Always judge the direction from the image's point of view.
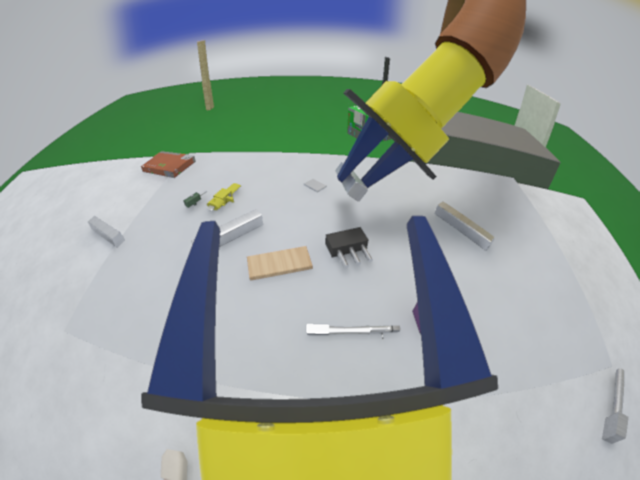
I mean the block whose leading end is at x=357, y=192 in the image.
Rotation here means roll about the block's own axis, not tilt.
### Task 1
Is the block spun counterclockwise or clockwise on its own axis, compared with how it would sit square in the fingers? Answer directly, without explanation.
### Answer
Counterclockwise
